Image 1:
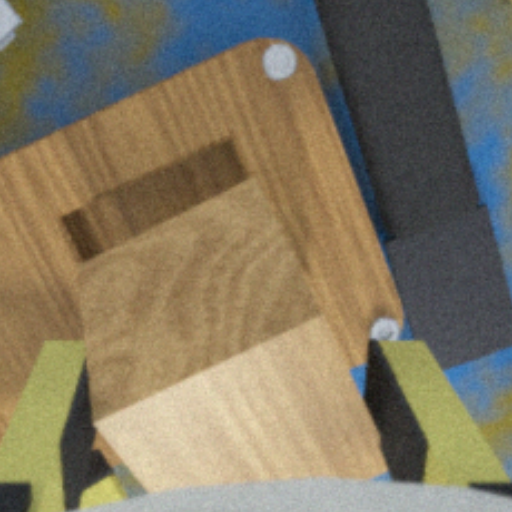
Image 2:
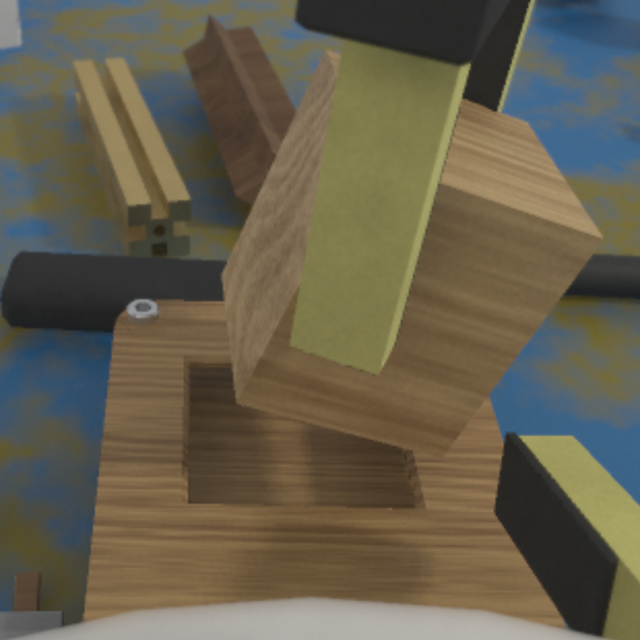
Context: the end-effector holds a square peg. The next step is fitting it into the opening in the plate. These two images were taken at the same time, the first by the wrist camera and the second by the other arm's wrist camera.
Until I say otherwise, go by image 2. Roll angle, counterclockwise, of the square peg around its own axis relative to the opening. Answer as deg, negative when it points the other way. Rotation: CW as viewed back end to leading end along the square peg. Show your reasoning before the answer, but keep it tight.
Across its leading end, its midline runs from [228, 334] to [418, 388]
Matched to the opening, that would run from [228, 331] to [419, 391]
So it's rolled about 3° counterclockwise
Answer: +3
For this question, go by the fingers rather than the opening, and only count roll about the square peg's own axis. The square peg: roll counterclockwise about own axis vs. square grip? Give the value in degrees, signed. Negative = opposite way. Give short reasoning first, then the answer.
Across its leading end, its midline runs from [228, 334] to [418, 388]
Square in the fingers, that would run from [234, 310] to [419, 414]
So it's rolled about 25° counterclockwise
Answer: +25
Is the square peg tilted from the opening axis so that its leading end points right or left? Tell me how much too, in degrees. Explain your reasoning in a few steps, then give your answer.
Leading end at [326, 361]
30 mm back along its center line: [413, 212]
If it were straight, that would be at [349, 202]
The difference has a component of 64.9 px right
At about 6.75 px/mm, that's 64.9 / 6.75 = 9.6 mm
Its back end leans asin(9.6 / 30) = 19° that way, so its leading end points left
Answer: left, 19 degrees
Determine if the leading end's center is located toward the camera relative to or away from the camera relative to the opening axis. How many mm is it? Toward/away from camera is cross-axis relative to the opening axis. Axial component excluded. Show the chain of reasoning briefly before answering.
Image 2: leading end at [326, 361], opening at [295, 425]
Image 1: leading end at [205, 293], opening at [183, 263]
Let g be the gap along the axis, d the offset away from image 2's camera, and s the offset to the right in image 2
s ≈ 3.7 mm
In image 2 it looks 11.4 mm out along the axis: 0.76 g + 0.65 d - 0.01 s = 11.4
In image 1 it looks 4.2 mm across the axis (right is positive): 0.97 d + 0.24 s = 4.2
Solving: g = 12.1 mm, d = 3.4 mm
Answer: away, 3.4 mm
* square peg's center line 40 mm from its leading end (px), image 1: [250, 436]
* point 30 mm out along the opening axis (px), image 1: [184, 308]
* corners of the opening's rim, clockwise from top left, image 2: [189, 358], [387, 362], [419, 504], [187, 499]
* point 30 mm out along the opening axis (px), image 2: [313, 281]
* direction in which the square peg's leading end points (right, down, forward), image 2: [-0.34, 0.70, 0.63]
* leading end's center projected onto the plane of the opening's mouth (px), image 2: [317, 416]
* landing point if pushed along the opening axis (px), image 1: [204, 276]
